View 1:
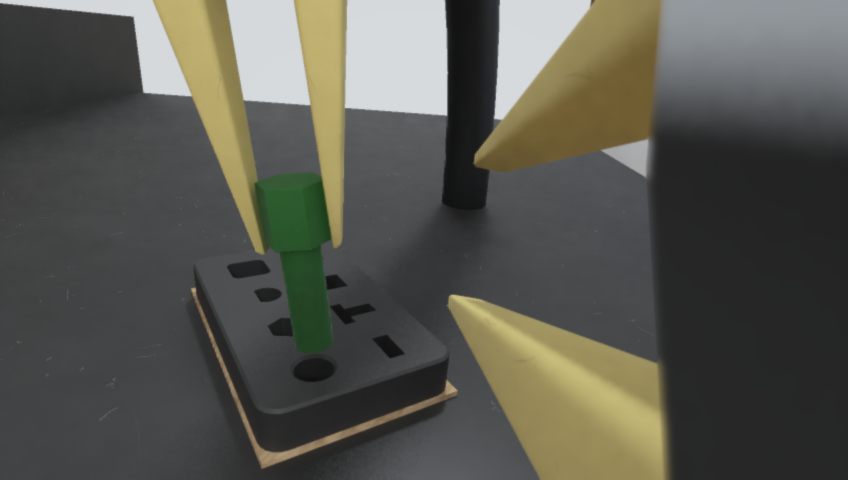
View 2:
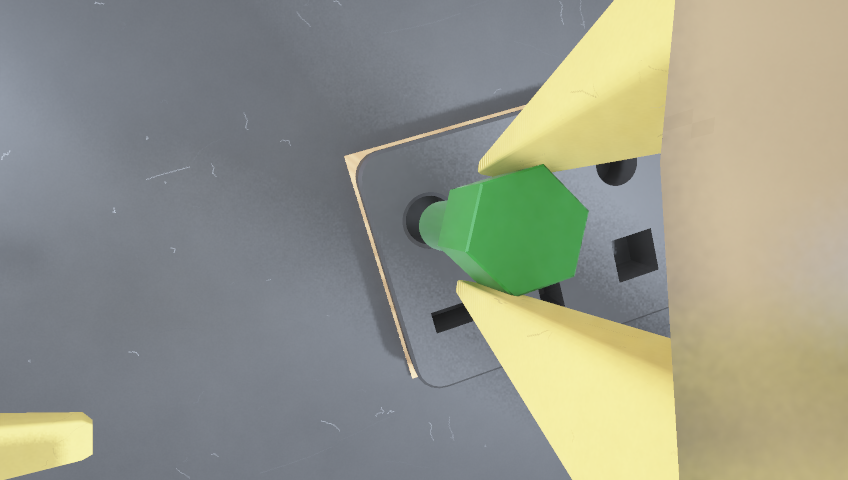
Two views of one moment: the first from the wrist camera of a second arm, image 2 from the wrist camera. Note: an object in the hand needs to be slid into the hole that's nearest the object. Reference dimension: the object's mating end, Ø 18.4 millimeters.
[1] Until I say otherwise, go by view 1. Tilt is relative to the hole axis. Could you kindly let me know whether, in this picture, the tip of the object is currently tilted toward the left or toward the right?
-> The tip is tilted toward the right.
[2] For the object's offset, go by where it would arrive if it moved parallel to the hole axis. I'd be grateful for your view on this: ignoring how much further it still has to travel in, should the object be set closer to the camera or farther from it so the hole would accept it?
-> closer
